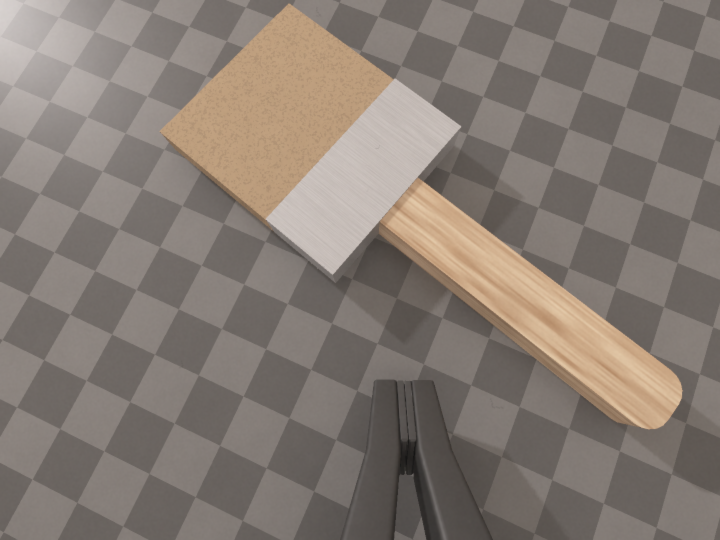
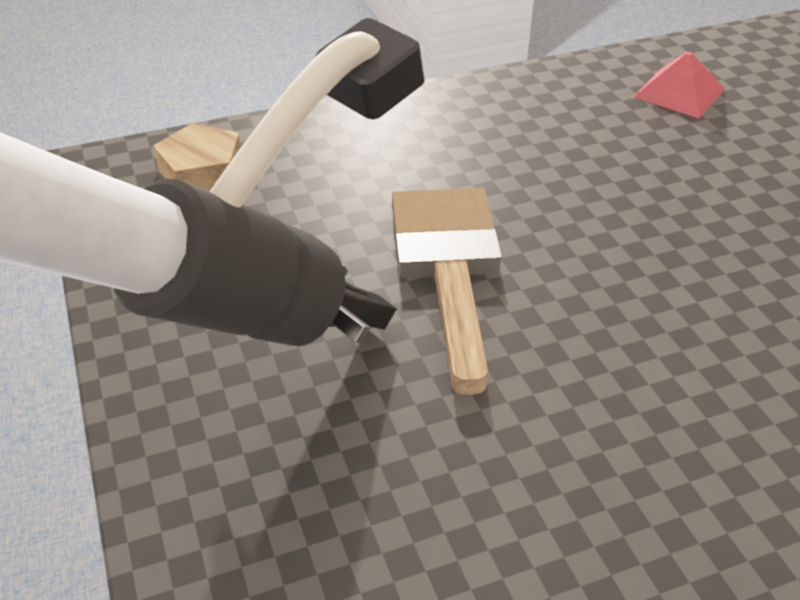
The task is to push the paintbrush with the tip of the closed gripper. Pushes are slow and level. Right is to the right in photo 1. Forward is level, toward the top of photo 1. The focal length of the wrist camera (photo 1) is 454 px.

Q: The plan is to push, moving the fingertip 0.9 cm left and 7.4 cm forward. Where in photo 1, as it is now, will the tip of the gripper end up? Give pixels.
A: [370, 151]

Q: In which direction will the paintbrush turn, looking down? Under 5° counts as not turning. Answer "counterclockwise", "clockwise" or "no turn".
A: no turn

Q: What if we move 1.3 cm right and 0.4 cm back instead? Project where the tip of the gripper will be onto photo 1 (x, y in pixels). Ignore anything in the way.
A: [448, 411]

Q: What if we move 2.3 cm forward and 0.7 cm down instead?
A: [399, 317]
